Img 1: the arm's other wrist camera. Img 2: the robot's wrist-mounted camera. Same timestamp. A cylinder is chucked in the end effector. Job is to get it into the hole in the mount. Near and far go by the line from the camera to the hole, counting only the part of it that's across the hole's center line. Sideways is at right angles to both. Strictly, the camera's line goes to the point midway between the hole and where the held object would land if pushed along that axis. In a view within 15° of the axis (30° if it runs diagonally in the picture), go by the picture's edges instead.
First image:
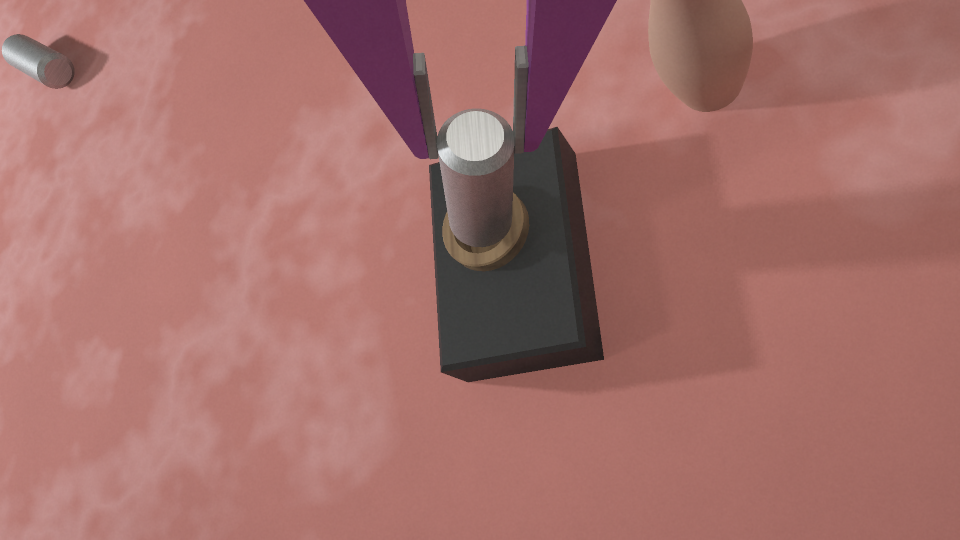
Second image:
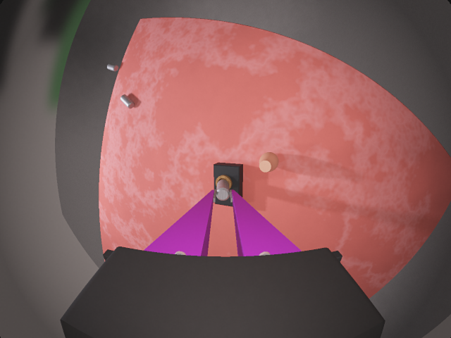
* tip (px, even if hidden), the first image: [480, 221]
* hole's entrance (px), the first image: [481, 223]
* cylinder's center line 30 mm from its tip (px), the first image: [476, 157]
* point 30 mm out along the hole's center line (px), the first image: [422, 172]
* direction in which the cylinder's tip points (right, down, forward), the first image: [0.04, 0.36, 0.93]
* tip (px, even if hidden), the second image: [223, 184]
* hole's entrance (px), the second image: [223, 183]
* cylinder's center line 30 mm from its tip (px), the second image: [222, 192]
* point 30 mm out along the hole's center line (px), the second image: [212, 191]
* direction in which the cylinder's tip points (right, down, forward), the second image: [-0.01, -0.21, 0.98]
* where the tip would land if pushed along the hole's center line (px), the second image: [223, 184]
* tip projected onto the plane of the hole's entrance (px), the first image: [484, 225]
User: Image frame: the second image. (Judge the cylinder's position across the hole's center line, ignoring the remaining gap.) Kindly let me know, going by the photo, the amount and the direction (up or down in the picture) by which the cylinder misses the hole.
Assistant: Down, 1 mm
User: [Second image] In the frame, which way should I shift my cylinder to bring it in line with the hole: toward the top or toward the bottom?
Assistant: top
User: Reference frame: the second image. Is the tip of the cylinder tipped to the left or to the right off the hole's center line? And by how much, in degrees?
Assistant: left, 23°
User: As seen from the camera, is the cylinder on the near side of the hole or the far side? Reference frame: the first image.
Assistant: near
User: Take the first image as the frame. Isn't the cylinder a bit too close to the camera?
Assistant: Yes
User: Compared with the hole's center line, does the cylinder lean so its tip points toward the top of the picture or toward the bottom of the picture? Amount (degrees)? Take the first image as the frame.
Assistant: down, 18°
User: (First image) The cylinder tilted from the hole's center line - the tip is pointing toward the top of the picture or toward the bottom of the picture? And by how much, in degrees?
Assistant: down, 18°
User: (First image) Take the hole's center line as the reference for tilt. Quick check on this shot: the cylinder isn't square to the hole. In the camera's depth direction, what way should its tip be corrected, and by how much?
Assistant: Toward the camera, 14°
